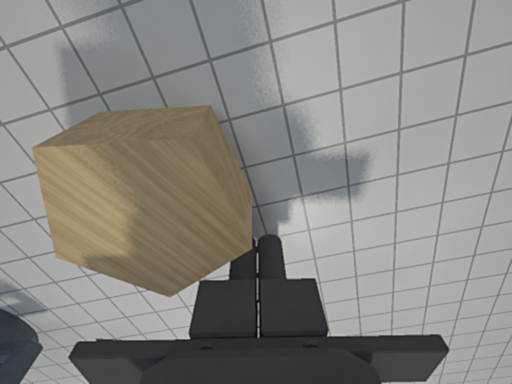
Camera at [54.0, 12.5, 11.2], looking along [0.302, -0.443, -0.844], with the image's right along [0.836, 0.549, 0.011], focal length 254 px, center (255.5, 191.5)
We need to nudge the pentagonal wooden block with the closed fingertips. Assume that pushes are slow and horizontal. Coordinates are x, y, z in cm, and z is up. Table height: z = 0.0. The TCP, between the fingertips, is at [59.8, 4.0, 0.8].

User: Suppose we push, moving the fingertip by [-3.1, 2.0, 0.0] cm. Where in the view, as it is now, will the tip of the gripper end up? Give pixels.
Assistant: [226, 196]

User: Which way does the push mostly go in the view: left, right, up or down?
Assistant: up

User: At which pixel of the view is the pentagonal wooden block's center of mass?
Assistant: [160, 198]

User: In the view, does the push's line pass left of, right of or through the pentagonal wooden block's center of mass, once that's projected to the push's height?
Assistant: Right of it

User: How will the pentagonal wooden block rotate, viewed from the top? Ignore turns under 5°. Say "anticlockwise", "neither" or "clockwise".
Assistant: anticlockwise

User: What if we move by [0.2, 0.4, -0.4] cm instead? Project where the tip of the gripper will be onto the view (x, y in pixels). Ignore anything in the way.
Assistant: [263, 240]

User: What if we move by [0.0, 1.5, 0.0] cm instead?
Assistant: [272, 230]
